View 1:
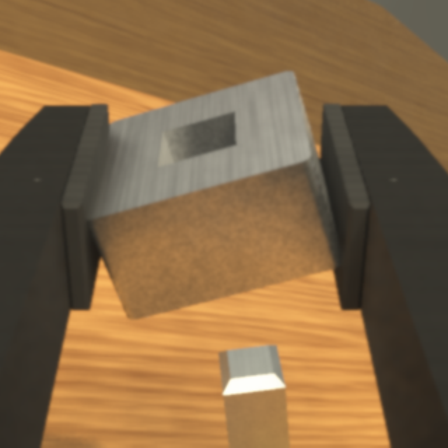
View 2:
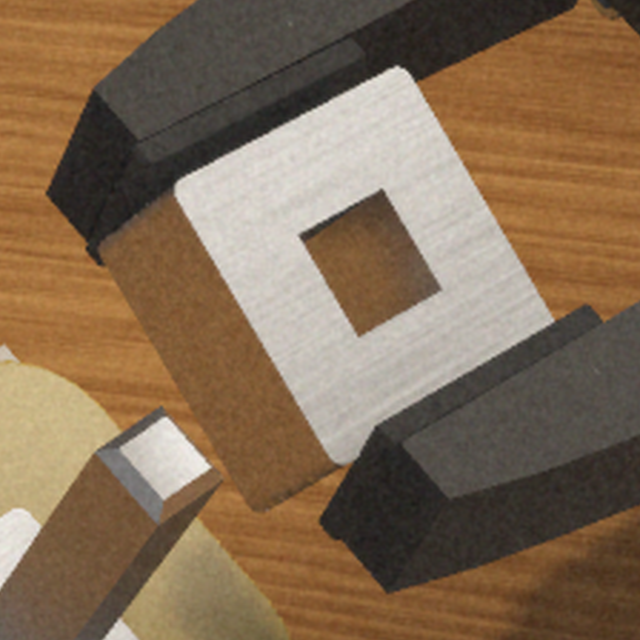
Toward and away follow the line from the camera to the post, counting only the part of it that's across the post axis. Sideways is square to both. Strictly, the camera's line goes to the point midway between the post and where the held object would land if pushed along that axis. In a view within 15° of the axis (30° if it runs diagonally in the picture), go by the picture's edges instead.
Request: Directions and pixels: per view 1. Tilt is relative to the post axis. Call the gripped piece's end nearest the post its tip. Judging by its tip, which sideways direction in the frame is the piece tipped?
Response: Right
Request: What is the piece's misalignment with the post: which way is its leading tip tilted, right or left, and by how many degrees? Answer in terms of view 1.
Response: Right, 12 degrees
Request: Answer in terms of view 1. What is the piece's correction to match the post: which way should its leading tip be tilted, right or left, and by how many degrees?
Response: Left, 12 degrees
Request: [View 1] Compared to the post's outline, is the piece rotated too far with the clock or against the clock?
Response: with
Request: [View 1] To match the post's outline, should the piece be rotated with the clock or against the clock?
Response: against
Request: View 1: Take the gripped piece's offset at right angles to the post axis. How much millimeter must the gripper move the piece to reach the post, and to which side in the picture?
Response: 0.7 mm to the right
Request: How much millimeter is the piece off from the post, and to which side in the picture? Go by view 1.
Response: 0.7 mm to the left
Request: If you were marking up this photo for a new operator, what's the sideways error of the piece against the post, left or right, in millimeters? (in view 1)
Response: Left, 0.7 mm
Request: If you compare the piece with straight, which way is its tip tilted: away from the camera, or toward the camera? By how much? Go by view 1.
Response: Toward the camera, 2 degrees
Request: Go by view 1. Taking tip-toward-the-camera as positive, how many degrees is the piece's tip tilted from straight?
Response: 2 degrees
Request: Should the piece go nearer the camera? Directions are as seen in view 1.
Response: No
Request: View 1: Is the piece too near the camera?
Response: Yes
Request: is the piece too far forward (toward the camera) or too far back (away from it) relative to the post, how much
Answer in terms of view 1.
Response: too far forward, 2.8 mm
